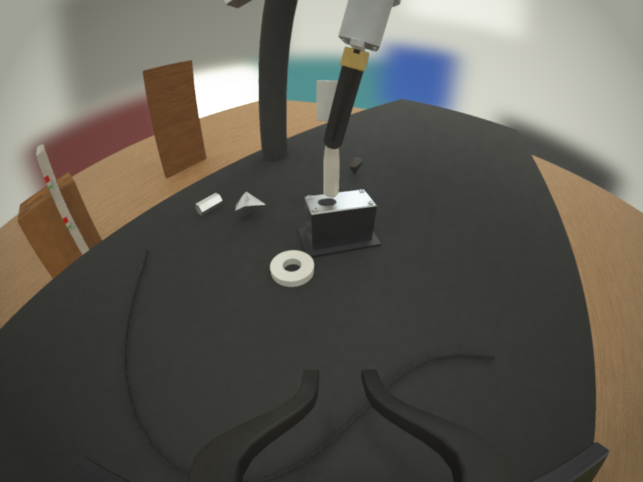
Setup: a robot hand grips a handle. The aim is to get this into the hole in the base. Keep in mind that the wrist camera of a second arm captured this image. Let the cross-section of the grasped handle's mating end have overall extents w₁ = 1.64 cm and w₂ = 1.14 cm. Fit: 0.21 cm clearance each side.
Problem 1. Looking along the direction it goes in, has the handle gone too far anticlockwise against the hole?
No
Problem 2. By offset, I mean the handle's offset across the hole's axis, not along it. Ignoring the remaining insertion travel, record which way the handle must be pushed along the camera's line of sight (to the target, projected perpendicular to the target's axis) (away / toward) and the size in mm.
Toward, 5 mm
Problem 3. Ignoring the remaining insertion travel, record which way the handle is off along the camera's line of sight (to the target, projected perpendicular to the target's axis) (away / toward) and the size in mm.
Away, 5 mm
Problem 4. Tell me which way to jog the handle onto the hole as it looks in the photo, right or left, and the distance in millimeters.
Left, 4 millimeters
